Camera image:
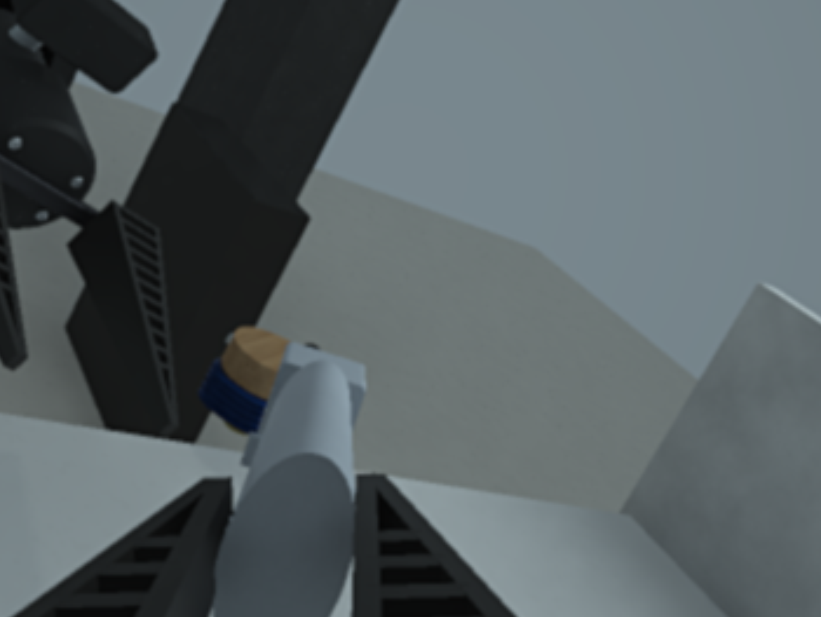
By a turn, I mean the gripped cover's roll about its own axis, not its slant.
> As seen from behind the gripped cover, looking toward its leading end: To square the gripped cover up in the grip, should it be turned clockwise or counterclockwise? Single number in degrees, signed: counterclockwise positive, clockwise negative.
19
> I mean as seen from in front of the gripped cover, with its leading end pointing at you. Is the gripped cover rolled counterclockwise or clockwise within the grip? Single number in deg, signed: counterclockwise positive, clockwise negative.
19
